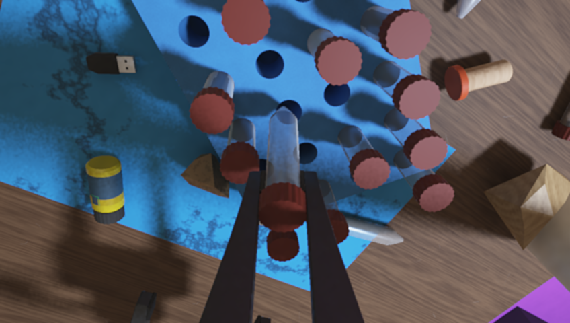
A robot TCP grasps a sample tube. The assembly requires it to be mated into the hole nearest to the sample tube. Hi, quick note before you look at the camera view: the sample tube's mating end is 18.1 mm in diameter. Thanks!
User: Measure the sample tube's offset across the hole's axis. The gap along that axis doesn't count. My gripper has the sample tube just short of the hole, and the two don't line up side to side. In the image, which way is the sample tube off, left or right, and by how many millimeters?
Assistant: Left, 3.2 mm
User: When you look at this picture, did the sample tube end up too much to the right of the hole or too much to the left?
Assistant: left
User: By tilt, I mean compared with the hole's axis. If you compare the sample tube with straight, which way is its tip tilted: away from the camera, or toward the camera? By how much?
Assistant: Toward the camera, 9 degrees
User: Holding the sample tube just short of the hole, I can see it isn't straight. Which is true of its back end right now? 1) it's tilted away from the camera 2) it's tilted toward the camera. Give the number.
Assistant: 1
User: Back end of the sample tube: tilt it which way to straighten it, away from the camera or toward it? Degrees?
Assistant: Toward the camera, 9°
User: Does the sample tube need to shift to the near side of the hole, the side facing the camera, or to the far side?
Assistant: far
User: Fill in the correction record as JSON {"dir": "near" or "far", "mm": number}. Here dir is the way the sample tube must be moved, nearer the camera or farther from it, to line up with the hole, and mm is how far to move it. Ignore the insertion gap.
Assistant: {"dir": "far", "mm": 5.5}
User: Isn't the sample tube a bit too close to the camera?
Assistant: Yes
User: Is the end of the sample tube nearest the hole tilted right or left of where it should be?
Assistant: right
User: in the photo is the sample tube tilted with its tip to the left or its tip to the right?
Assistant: right
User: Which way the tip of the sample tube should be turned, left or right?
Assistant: It should be turned to the left.
